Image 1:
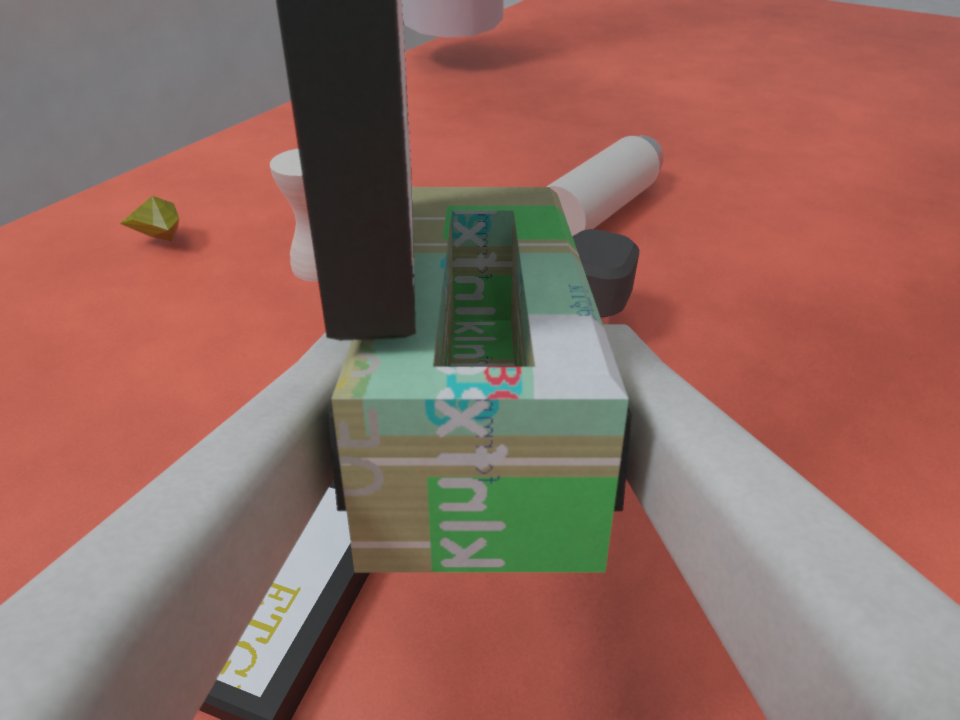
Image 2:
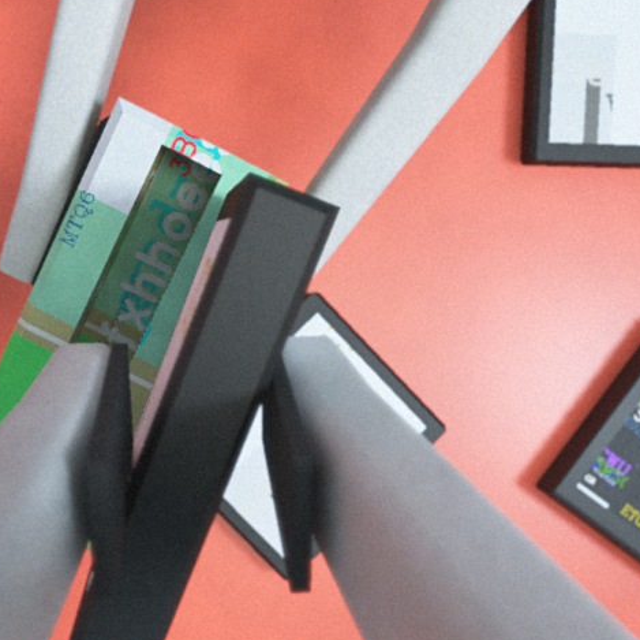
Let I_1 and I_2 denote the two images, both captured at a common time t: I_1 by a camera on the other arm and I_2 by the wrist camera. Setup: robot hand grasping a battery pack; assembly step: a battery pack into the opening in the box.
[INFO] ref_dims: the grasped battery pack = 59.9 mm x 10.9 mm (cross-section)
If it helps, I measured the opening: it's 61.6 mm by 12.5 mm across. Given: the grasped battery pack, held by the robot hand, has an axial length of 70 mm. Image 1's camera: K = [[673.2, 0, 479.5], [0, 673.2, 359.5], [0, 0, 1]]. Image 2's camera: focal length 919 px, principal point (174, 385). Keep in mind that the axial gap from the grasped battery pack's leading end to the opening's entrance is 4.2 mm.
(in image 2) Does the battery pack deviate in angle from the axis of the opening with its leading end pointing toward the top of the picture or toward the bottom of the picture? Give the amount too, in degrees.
Down, 4°

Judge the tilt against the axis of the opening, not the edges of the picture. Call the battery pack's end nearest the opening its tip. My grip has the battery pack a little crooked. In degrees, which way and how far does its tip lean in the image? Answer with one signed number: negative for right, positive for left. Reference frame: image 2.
2°

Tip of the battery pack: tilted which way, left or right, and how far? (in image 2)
2° to the left

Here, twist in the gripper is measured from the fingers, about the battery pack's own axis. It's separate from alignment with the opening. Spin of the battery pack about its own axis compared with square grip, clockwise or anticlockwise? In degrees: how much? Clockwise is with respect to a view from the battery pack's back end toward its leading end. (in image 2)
Clockwise, 23°

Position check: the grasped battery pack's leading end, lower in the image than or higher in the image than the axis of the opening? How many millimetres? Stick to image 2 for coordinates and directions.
Lower, 8.3 mm

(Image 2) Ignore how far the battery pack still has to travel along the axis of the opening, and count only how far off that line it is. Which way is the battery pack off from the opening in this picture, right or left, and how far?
Right, 14.4 mm

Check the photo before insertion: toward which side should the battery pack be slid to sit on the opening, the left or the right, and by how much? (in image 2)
The left, 14.4 mm

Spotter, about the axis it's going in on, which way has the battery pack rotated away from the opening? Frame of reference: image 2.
Counterclockwise

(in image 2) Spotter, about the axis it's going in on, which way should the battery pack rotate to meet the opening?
Clockwise
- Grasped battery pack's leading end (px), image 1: (379, 242)
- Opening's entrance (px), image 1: (483, 269)
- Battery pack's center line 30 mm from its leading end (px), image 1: (361, 37)
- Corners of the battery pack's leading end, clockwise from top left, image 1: (362, 180), (404, 179), (405, 337), (340, 340)
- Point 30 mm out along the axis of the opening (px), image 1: (483, 69)
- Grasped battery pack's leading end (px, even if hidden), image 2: (195, 355)
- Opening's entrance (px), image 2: (121, 307)
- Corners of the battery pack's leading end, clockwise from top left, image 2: (230, 203), (271, 219), (161, 498), (122, 483)
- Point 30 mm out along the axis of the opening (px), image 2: (101, 337)
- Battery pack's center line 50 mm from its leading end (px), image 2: (196, 405)
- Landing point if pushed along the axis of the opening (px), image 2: (195, 350)
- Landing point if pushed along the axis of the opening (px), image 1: (381, 266)
